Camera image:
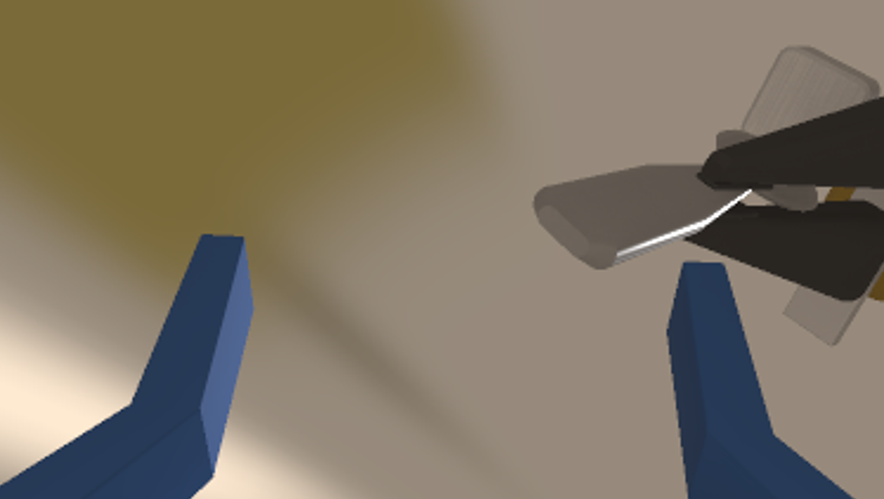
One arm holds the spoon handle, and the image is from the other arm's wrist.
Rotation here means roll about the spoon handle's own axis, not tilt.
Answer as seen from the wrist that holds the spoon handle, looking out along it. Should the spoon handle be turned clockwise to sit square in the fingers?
yes

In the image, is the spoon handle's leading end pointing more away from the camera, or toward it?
toward

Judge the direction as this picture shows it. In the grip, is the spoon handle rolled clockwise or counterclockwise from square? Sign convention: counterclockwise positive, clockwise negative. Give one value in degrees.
-12
